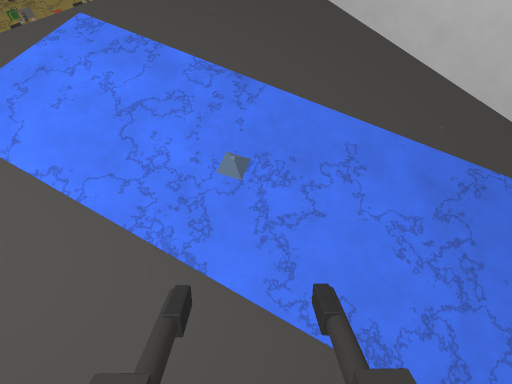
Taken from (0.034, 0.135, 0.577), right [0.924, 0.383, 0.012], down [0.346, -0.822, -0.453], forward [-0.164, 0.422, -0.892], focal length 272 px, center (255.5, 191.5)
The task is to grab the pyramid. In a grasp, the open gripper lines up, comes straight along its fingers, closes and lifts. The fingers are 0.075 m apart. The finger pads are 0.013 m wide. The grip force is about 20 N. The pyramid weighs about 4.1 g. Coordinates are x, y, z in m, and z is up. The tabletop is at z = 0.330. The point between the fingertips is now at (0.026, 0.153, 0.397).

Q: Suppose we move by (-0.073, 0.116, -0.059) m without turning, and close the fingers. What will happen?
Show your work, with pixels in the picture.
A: Open fingertips: (194, 162) and (266, 162)
Their height above the table: 0.008 m
Way in: clear.
The fingers overlap it by 0.005 m from their tips.
They meet a corner or a slope.
That's too steep for friction to hold.
Answer: It slips out of the fingers as they lift.

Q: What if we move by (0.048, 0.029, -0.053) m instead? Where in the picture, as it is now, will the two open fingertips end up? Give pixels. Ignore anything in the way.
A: (275, 291) and (367, 290)

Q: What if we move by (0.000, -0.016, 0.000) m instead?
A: (178, 322) and (304, 320)

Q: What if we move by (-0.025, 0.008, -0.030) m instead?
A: (174, 274) and (275, 273)

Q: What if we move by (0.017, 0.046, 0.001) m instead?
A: (246, 239) and (356, 238)
